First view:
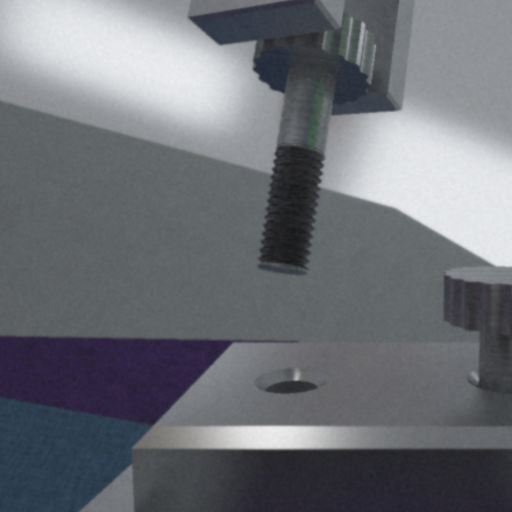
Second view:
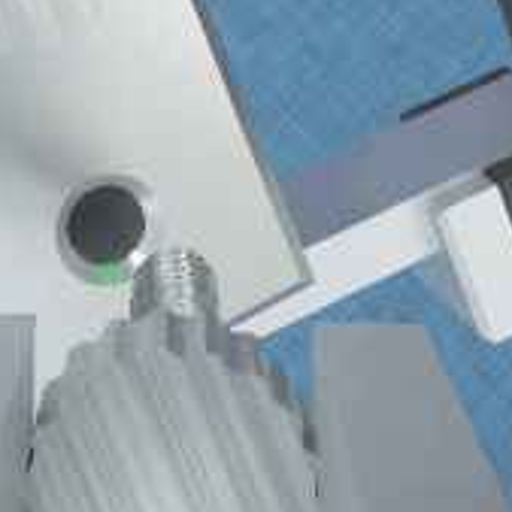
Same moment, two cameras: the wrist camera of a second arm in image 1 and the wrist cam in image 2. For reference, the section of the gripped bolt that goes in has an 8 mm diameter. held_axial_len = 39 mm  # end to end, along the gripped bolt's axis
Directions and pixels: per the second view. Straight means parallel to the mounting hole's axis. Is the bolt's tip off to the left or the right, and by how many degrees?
The right, 18°

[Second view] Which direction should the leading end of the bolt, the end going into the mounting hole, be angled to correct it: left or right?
left

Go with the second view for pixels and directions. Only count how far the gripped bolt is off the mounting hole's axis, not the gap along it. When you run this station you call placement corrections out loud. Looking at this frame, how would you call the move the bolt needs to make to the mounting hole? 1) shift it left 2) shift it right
1

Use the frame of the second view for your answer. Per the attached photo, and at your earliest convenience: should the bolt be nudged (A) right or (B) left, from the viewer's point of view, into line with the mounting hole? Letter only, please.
B
